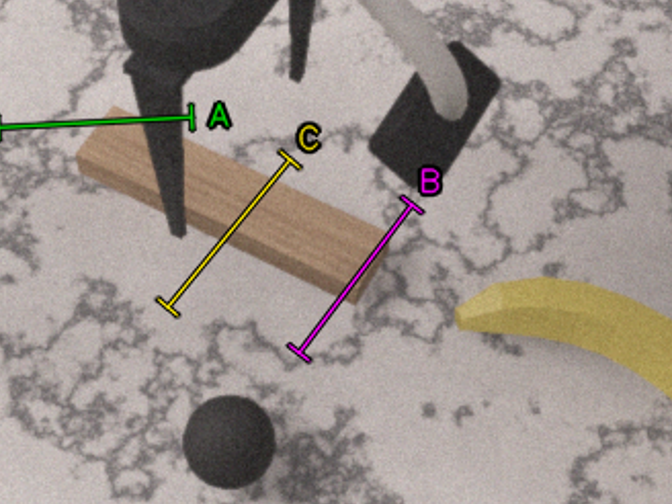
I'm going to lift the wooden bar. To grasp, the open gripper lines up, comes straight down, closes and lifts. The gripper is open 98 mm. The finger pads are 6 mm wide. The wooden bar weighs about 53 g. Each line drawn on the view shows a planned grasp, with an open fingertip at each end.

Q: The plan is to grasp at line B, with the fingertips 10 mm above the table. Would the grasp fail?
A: No.
